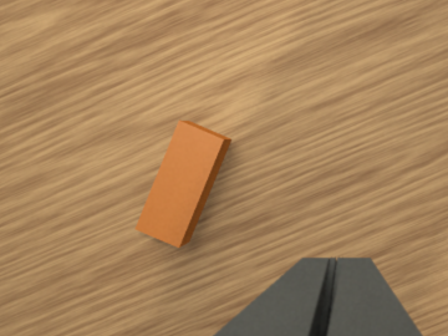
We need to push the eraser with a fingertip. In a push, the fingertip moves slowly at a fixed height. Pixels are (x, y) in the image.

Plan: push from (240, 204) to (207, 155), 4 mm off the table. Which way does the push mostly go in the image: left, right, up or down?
up

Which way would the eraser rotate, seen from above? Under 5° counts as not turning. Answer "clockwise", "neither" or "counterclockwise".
counterclockwise
